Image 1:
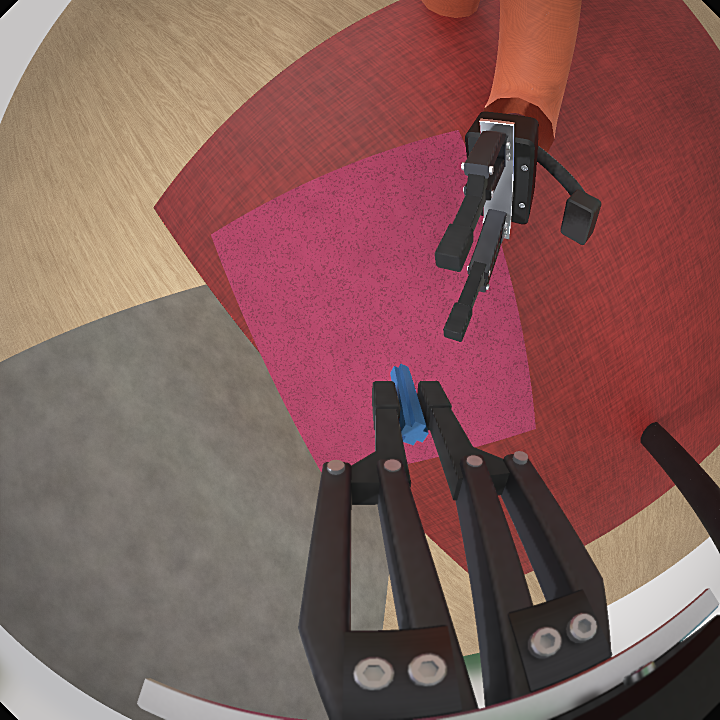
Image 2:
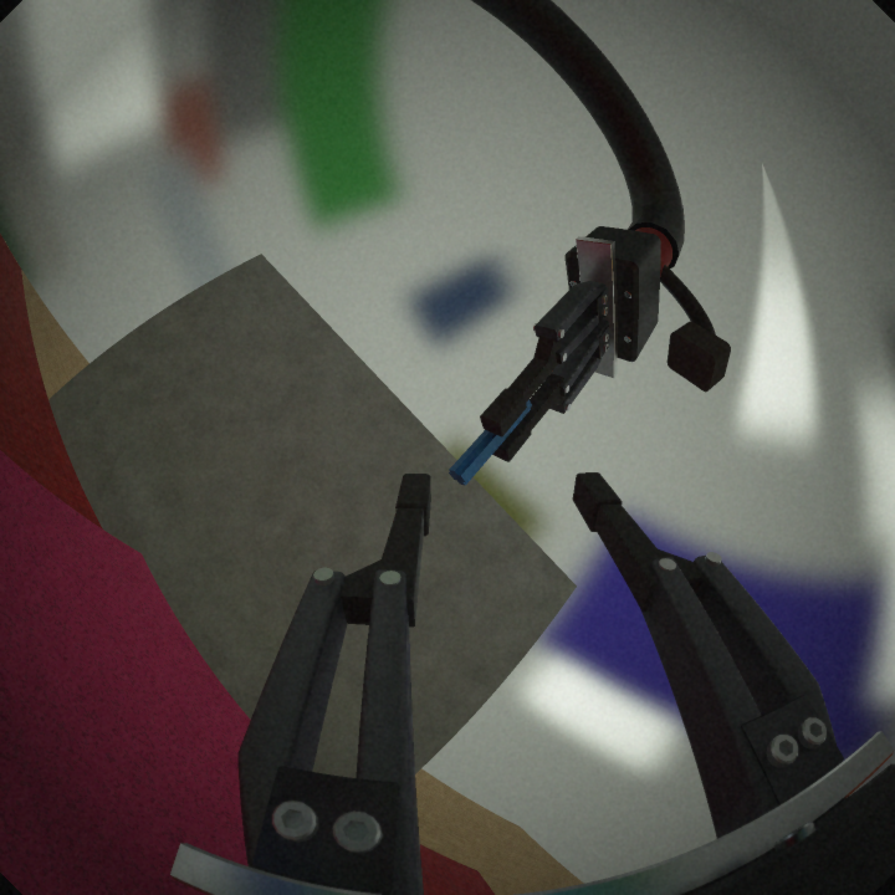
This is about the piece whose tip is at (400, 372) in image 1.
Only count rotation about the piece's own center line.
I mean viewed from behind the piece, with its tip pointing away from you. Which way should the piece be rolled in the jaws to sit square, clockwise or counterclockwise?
Counterclockwise
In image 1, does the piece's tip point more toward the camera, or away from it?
Away
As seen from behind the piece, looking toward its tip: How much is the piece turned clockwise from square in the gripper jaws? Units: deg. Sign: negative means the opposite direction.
24
